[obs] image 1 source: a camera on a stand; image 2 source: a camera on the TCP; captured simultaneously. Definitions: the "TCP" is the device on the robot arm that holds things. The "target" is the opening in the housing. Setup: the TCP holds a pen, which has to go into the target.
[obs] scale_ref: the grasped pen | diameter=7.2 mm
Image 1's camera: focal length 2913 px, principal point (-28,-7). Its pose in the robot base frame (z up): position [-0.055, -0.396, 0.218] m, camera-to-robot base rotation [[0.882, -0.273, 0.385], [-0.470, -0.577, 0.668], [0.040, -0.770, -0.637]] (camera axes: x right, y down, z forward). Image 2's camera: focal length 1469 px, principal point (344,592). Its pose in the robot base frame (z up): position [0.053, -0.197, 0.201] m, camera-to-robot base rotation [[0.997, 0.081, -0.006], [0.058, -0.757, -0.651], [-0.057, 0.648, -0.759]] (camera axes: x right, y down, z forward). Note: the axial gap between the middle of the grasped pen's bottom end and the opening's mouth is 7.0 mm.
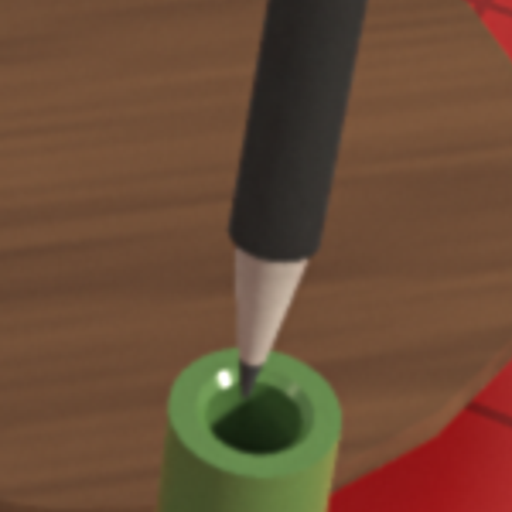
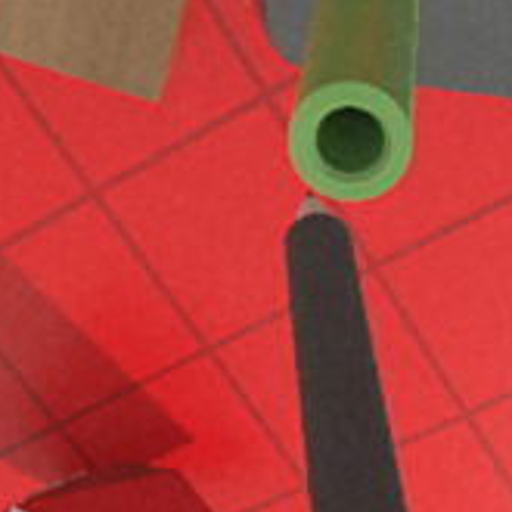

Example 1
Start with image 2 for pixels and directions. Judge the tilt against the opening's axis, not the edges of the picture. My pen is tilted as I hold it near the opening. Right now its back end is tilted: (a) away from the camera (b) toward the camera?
b

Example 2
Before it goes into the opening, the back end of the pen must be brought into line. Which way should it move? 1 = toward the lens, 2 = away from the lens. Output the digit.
2

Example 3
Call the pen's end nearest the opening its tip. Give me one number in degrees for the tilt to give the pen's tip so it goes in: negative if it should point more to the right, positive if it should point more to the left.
-6°

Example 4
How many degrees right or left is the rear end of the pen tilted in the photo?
6° right.

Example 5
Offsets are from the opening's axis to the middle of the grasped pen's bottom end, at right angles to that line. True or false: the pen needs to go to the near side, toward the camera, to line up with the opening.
True
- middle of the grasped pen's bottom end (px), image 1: (244,395)
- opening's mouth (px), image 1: (255,411)
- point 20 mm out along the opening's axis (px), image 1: (281,236)
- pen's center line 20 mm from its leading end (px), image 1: (282,187)
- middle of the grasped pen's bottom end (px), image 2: (309,194)
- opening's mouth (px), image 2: (349,142)
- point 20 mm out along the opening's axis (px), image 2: (339,223)
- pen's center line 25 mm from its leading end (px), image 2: (323,282)
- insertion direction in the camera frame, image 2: [0.06, -0.65, 0.76]
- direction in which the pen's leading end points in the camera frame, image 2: [-0.07, -0.57, 0.82]
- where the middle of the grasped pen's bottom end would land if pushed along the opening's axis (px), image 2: (314,167)
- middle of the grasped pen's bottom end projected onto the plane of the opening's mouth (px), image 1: (236,454)
